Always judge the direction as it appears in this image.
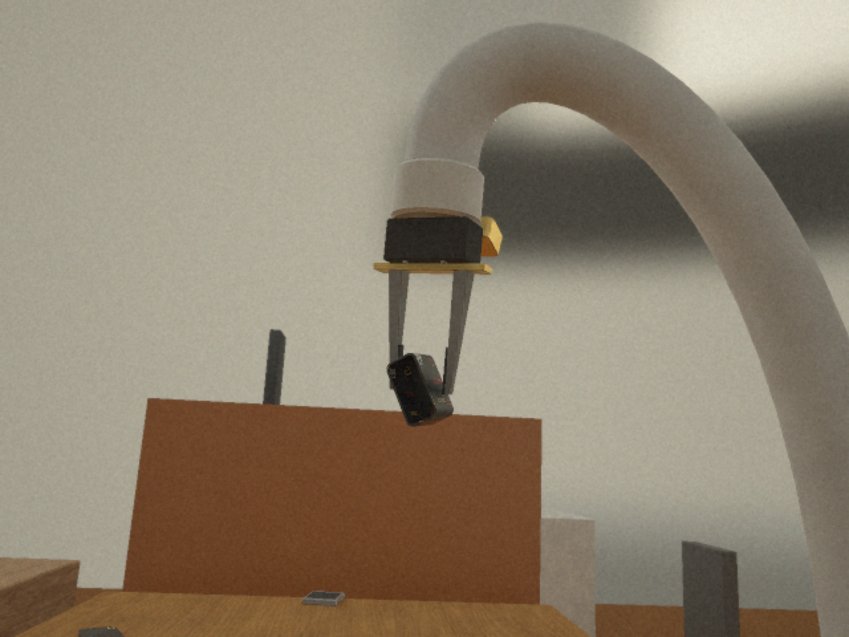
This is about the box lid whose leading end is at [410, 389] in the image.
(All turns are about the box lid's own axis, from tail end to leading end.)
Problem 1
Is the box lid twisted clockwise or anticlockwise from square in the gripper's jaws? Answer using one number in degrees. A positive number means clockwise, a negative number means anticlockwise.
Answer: -29
